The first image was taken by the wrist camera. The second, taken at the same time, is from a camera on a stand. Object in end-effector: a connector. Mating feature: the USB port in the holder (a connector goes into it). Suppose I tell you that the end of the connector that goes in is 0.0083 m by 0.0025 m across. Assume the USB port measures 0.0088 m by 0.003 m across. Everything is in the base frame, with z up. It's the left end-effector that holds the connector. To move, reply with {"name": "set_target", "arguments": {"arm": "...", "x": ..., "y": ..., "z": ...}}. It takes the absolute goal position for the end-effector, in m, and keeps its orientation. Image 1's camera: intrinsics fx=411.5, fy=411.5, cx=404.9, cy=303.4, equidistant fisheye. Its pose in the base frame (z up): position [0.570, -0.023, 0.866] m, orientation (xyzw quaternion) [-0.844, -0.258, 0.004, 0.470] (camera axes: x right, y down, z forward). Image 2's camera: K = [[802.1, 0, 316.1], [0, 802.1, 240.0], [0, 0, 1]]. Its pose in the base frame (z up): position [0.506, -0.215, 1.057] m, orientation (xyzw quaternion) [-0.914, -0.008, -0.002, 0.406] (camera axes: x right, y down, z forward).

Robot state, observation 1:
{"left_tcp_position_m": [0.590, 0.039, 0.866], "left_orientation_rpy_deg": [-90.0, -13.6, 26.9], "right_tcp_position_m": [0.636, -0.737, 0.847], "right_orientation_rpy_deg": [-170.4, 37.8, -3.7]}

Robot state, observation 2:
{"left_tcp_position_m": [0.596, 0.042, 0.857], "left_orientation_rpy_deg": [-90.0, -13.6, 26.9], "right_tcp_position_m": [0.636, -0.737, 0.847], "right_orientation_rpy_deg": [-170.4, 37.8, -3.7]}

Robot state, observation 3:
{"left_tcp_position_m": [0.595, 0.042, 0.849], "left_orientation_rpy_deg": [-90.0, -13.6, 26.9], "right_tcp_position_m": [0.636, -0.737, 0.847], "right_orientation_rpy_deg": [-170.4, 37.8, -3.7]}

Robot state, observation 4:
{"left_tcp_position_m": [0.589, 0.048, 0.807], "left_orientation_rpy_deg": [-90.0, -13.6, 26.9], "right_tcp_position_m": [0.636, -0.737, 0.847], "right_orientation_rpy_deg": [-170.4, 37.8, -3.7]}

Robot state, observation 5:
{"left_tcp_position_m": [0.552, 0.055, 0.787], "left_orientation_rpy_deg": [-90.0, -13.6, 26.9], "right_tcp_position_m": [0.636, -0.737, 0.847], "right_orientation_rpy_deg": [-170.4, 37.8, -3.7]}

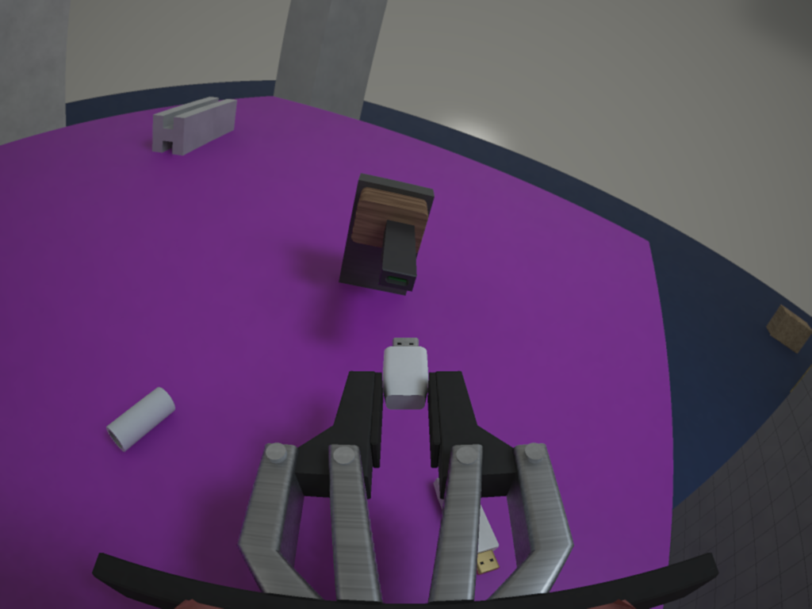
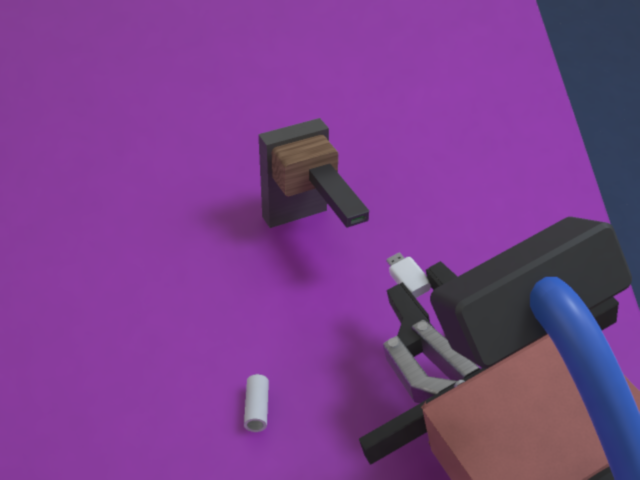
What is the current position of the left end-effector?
[0.552, 0.055, 0.787]
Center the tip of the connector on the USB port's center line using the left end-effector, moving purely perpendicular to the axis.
{"name": "set_target", "arguments": {"arm": "left", "x": 0.549, "y": 0.053, "z": 0.790}}
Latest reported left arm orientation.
[-90.0, -13.6, 26.9]
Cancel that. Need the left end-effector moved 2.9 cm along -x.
{"name": "set_target", "arguments": {"arm": "left", "x": 0.523, "y": 0.055, "z": 0.787}}
